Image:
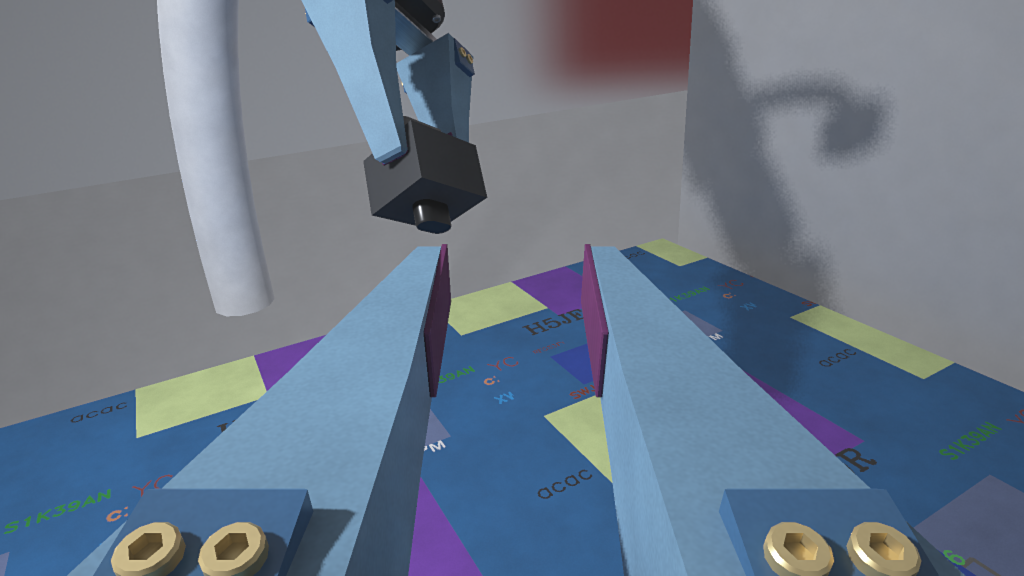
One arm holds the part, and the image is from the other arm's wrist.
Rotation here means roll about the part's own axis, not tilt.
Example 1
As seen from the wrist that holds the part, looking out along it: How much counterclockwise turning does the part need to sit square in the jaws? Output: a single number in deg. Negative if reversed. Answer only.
15

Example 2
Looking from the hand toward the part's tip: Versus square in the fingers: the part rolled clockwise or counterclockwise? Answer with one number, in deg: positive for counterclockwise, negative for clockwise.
-15

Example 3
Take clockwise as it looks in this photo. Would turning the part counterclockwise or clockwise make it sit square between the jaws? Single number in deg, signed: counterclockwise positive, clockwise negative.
-15
